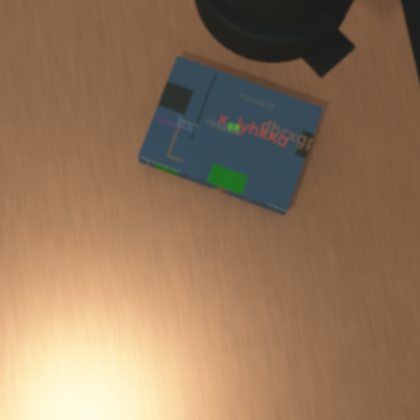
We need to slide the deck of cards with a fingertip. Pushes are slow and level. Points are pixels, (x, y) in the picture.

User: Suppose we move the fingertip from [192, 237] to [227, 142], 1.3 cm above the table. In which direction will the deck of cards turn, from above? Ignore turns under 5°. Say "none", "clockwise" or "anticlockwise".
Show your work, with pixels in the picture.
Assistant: In the picture, it goes mostly up.
The center of mass is at [230, 135].
The push's line passes through the center of mass.
Pushing up, through the center of mass, slides it with almost no turn.
Answer: none
